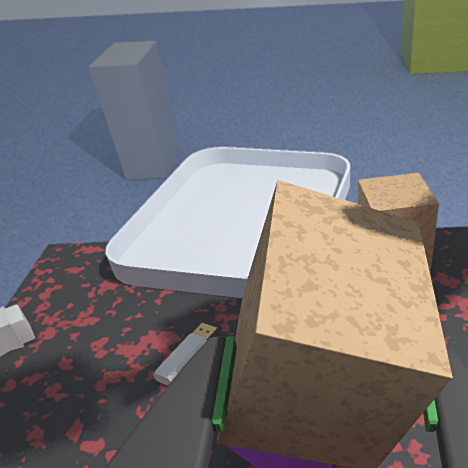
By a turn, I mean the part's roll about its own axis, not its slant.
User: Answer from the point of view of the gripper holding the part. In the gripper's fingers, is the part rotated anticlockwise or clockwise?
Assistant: Clockwise
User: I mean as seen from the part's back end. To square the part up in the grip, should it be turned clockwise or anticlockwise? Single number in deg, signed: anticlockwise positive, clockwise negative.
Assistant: 19
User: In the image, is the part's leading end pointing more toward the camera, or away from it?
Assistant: Away
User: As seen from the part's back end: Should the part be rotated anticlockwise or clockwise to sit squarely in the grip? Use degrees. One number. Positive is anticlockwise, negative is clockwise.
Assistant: 19
